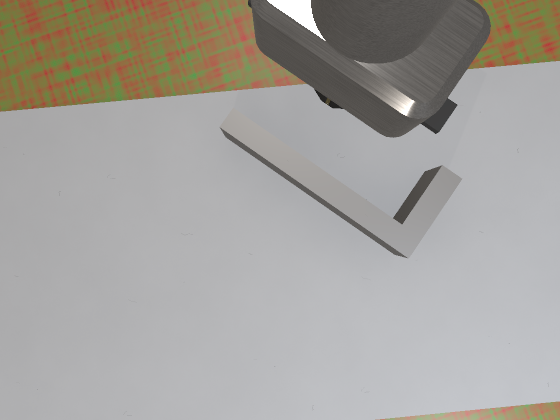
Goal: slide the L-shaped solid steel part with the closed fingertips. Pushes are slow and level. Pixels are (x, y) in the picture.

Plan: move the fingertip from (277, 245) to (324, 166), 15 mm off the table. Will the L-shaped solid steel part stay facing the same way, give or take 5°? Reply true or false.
false
